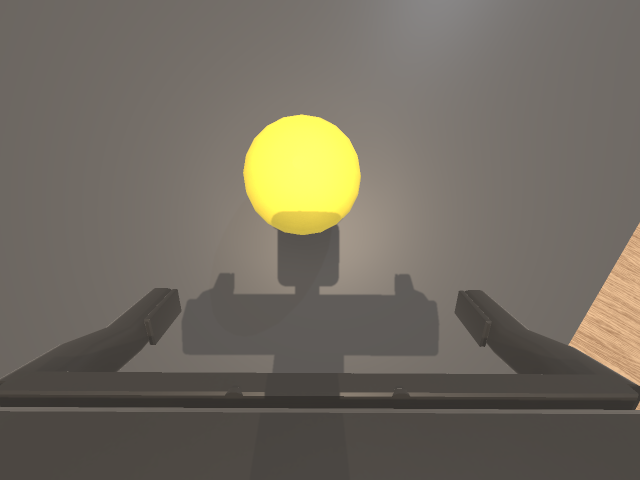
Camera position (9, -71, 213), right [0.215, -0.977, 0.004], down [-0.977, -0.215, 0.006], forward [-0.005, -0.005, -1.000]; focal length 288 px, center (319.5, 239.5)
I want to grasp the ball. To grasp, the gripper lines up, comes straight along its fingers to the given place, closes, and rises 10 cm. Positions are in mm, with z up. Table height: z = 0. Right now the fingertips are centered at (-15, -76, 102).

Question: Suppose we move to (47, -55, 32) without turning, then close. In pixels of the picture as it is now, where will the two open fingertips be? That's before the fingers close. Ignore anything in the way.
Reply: (221, 172) and (391, 173)

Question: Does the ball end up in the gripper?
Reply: Yes

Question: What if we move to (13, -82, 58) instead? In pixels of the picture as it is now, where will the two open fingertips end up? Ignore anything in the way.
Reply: (240, 234) and (438, 235)

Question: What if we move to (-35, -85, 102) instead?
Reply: (193, 355) and (468, 356)
